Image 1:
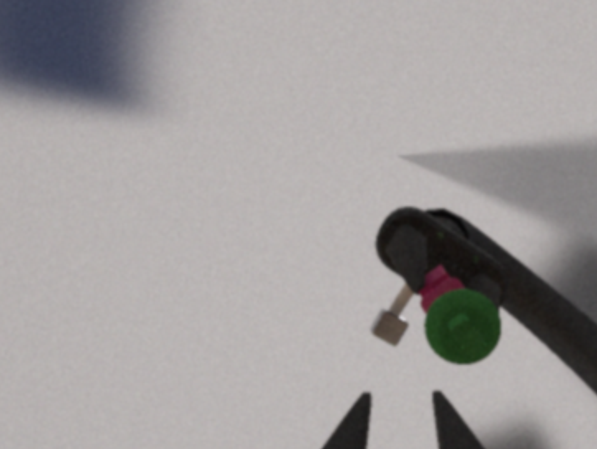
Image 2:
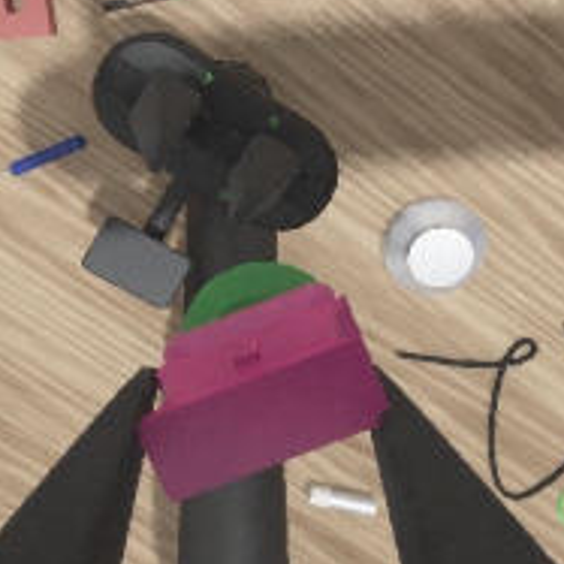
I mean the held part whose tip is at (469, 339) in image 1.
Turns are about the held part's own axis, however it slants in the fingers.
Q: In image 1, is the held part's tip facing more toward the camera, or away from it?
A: Toward
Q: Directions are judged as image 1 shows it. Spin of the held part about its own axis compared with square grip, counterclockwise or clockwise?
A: Clockwise
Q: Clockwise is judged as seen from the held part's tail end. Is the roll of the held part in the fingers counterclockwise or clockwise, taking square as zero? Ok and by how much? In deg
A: Counterclockwise, 22°
